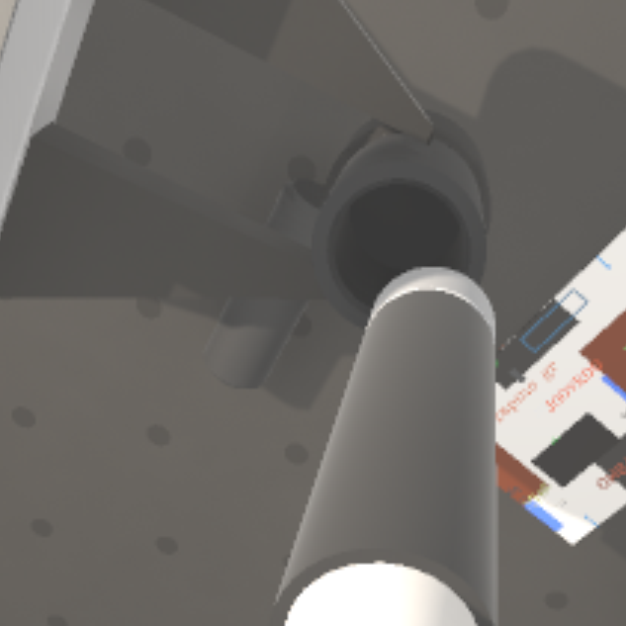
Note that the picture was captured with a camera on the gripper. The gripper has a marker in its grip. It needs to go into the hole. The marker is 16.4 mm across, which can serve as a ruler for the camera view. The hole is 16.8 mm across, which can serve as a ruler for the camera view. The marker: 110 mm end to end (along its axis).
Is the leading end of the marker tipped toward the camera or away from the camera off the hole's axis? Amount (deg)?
toward, 1.4°
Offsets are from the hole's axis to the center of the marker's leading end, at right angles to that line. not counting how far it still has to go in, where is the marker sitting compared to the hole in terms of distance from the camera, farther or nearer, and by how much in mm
farther, 9.1 mm
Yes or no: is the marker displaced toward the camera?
No
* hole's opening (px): (398, 252)
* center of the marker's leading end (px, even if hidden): (432, 326)
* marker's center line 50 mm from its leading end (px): (404, 506)
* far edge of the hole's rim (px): (392, 316)
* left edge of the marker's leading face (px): (378, 319)
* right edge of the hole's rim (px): (463, 259)
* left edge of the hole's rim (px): (333, 245)
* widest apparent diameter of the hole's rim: 132 px
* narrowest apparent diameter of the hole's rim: 130 px
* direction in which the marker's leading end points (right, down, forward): [0.09, -0.48, 0.87]
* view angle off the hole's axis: 13.6°
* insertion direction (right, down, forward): [0.06, -0.46, 0.89]
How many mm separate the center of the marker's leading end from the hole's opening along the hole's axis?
Unclear from nearly end-on: about 0 to 6 mm. A look from the side would help.
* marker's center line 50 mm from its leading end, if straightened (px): (424, 496)
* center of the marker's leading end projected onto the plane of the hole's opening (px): (433, 325)
